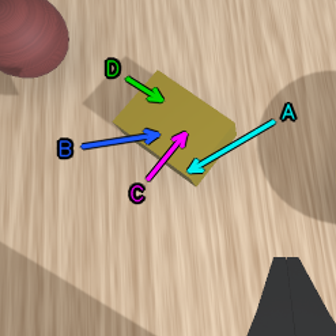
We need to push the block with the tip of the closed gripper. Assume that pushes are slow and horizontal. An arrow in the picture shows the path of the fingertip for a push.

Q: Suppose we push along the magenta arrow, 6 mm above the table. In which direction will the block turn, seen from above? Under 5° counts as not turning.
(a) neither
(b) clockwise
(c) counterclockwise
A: c
